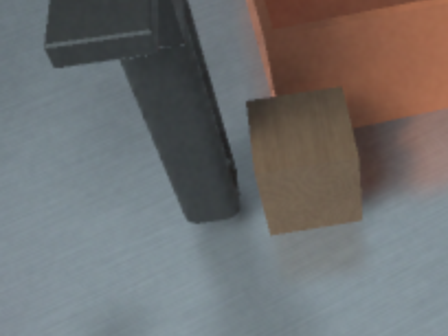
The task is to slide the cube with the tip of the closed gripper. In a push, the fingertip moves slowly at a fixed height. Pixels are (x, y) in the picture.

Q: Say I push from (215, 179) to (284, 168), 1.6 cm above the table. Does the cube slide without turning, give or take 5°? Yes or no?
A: Yes
